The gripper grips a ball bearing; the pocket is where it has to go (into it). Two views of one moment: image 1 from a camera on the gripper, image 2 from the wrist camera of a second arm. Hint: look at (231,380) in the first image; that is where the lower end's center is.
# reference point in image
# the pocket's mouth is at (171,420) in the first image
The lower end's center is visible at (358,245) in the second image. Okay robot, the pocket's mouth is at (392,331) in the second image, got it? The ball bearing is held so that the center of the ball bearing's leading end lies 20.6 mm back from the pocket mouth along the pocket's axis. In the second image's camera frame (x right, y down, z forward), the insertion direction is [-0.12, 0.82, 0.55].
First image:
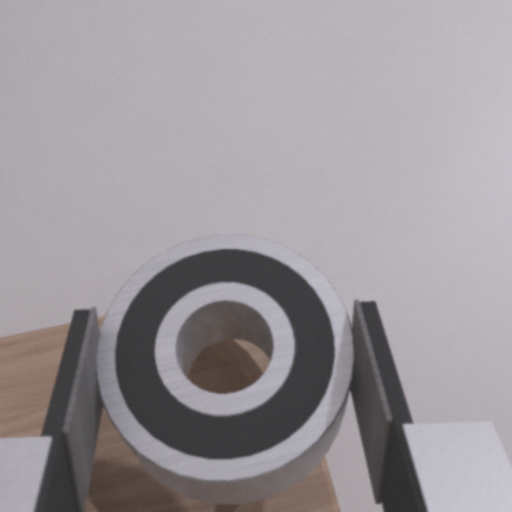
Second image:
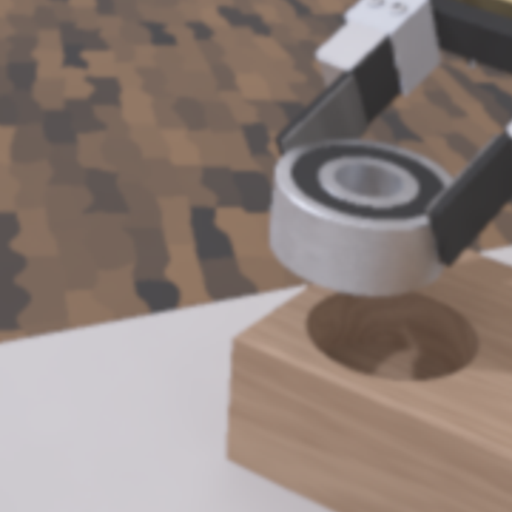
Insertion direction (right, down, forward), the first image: [-0.02, 0.53, 0.85]
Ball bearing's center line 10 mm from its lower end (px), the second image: (363,211)

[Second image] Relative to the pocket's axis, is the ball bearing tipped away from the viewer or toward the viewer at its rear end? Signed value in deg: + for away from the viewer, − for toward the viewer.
-4

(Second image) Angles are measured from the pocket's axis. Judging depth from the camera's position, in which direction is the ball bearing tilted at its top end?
Toward the camera's position
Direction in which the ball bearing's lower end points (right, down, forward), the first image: [0.04, 0.56, 0.83]
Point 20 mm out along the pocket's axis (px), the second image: (403,265)
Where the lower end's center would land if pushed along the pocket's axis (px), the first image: (231,408)

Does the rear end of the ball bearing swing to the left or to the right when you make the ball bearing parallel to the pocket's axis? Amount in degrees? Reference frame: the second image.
2° left
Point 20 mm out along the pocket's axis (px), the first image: (163,394)

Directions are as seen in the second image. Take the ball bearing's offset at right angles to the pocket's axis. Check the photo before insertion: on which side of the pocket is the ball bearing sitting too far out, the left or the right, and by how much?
The left, 12 mm

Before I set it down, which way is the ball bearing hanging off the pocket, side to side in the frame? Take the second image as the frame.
Left

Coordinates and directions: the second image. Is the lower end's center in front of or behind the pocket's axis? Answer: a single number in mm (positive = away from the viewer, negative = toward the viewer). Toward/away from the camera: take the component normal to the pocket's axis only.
6
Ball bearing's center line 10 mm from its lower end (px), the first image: (227,362)
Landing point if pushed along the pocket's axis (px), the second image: (349,312)
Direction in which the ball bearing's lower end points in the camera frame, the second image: [-0.15, 0.78, 0.60]

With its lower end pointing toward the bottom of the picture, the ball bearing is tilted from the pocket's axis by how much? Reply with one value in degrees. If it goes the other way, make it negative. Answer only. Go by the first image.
2

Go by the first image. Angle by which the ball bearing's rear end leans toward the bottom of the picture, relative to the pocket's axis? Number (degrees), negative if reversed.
-2

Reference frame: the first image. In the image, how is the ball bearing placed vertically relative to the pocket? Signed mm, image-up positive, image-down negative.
+3 mm

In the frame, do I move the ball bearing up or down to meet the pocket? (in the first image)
down
